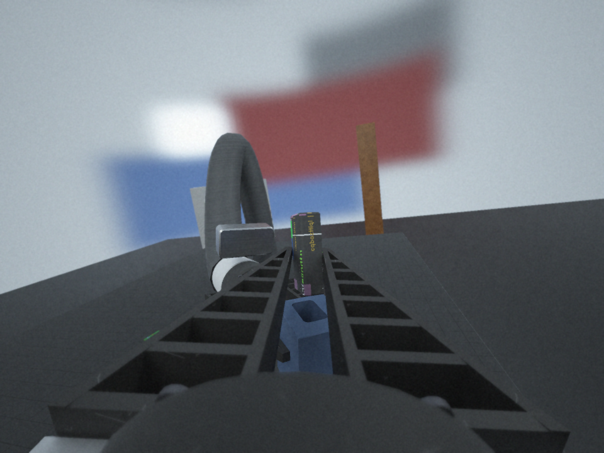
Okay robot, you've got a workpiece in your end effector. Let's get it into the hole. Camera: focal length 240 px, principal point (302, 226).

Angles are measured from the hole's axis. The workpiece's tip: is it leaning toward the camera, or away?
toward

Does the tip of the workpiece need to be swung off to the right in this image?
No.
